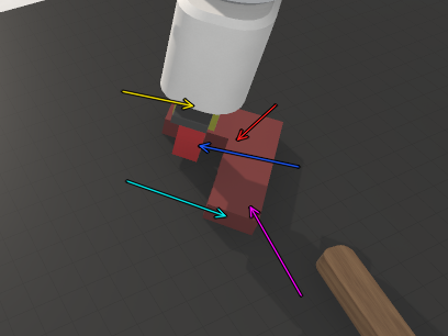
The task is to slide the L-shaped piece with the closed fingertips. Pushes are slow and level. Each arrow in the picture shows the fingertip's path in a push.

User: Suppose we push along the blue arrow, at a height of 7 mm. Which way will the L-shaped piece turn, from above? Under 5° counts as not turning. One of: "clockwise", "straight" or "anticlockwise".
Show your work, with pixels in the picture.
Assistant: The push goes from [298, 166] to [200, 145].
In the picture, it goes mostly left.
The center of mass is at [228, 151].
The push's line passes through the center of mass.
Pushing left, through the center of mass, slides it with almost no turn.
Answer: straight
